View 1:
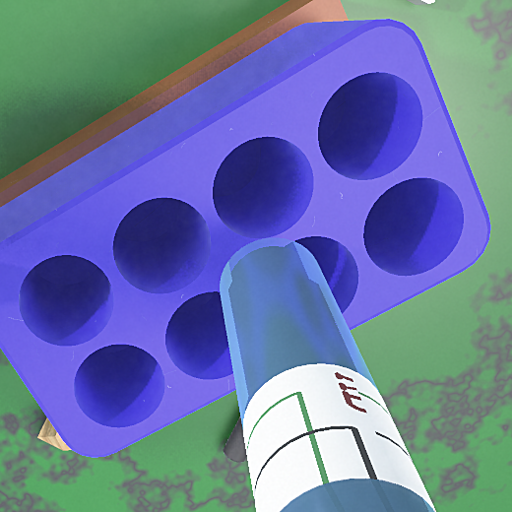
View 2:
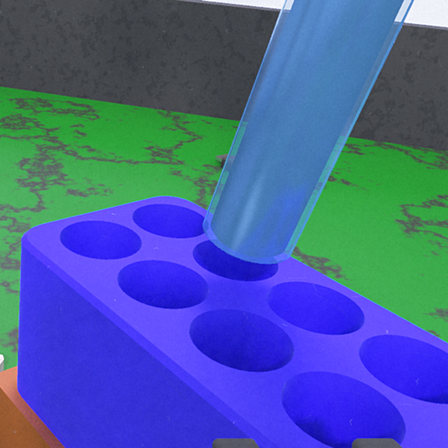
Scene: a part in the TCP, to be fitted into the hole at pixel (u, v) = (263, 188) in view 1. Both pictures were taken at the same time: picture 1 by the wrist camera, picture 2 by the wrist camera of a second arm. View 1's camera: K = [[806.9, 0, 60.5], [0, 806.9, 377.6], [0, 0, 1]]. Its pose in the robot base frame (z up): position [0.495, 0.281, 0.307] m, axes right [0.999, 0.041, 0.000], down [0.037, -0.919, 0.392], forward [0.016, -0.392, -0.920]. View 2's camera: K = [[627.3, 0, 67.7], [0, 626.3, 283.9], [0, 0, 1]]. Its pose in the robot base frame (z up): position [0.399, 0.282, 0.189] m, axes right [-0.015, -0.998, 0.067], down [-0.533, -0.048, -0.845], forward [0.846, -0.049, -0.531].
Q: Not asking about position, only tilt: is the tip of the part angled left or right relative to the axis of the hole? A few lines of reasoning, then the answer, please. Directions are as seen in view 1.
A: Tip at (269,283)
50 mm back along its center line: (299,380)
If it were straight, that would be at (330,357)
The difference has a component of 27.0 px left
At about 5.13 px/mm, that's 27.0 / 5.13 = 5.3 mm
Its tail end leans asin(5.3 / 50) = 6° that way, so its tip points right
Answer: Right
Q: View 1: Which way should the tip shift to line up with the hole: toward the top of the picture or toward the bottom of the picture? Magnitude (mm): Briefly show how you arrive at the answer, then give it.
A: Tip at (269,283), hole at (263,188)
Gap along the axis ≈ 14.5 mm
Pushed straight in, it lands at (256,268)
Its miss has a component of 79.5 px toward the bottom of the picture
Scale that way ≈ 3.81 px/mm
Offset = 79.5 / 3.81 = 20.9 mm
Answer: 20.9 mm up
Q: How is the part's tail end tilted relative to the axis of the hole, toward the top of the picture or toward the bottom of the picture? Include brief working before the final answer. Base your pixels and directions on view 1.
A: Tip at (269,283)
50 mm back along its center line: (299,380)
If it were straight, that would be at (330,357)
The difference has a component of 25.0 px toward the bottom of the picture
At about 4.78 px/mm, that's 25.0 / 4.78 = 5.2 mm
Its tail end leans asin(5.2 / 50) = 6° that way, so its tip points toward the top of the picture
Answer: Down
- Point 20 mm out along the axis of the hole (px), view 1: (282,204)
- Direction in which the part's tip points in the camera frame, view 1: [0.11, -0.48, 0.87]
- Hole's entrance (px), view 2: (162,283)
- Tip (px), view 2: (245,239)
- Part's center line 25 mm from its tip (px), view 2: (280,157)
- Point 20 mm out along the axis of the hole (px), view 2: (174,219)
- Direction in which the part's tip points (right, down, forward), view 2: [-0.18, 0.78, 0.61]
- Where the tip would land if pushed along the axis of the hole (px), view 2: (234,284)
